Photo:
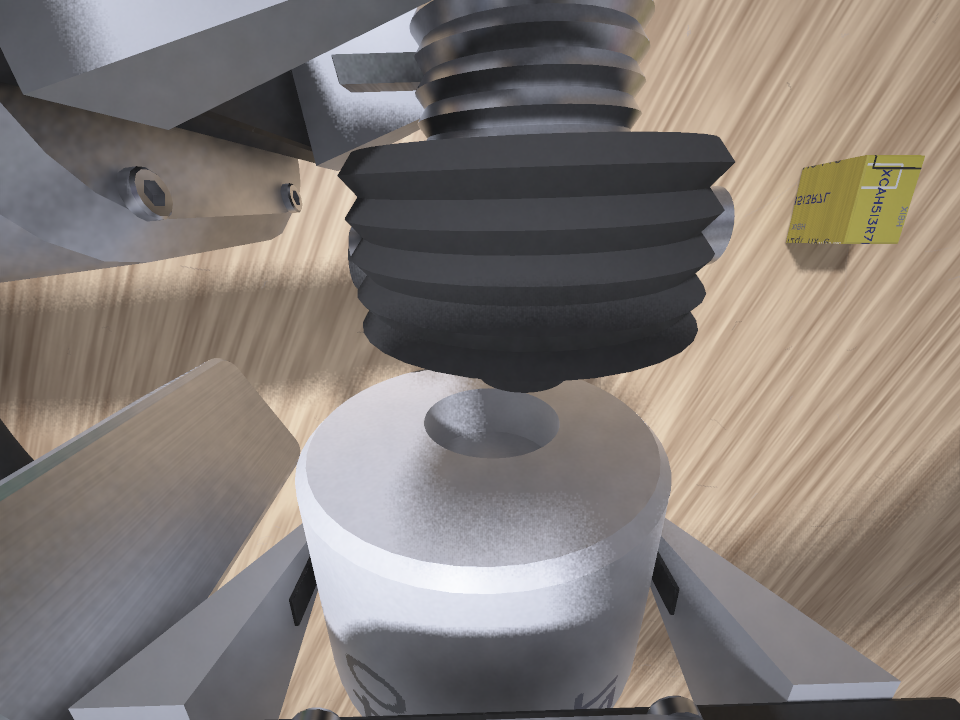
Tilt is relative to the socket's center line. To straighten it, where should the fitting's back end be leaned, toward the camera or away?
It should be leaned away from the camera.

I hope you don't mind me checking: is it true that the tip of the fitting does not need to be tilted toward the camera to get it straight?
No

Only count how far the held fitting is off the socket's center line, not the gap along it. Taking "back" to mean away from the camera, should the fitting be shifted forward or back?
back

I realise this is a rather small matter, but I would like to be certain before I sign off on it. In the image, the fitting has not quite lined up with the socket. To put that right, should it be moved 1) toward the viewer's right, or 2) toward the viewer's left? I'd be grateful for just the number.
2

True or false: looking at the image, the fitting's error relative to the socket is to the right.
True

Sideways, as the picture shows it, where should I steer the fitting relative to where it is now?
Further left
